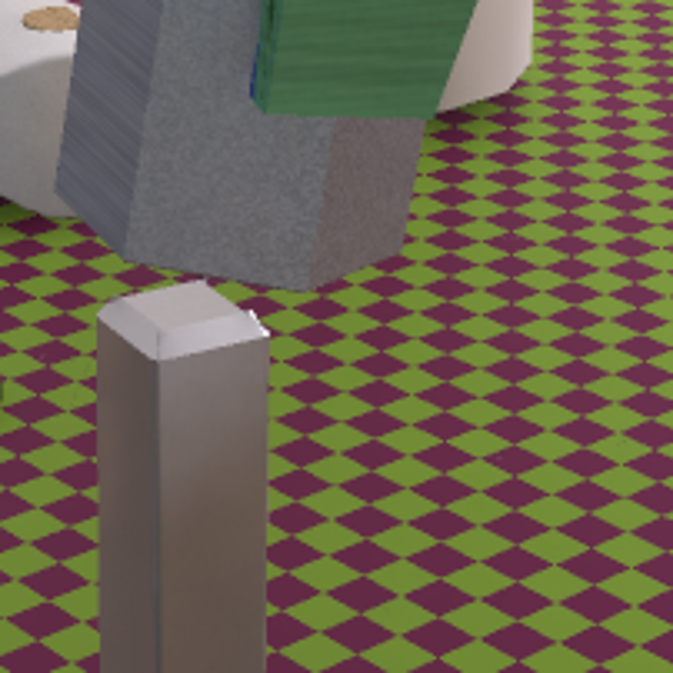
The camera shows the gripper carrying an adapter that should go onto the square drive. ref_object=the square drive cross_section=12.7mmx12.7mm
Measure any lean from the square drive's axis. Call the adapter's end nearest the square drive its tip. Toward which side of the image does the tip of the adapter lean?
Left

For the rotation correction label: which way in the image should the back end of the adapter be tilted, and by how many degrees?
Left, 8.5°

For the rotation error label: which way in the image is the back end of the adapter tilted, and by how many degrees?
Right, 8.5°

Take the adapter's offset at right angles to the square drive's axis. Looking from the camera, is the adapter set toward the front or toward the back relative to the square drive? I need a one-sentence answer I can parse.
It is set toward the front.

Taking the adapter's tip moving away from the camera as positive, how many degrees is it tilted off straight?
-1.6°

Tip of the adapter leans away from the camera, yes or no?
No

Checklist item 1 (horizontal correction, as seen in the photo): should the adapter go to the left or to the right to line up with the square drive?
Left

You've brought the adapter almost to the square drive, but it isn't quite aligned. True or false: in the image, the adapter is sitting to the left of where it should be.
False

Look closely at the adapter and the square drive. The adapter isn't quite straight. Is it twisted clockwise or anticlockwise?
clockwise

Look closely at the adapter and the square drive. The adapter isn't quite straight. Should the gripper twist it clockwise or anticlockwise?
anticlockwise
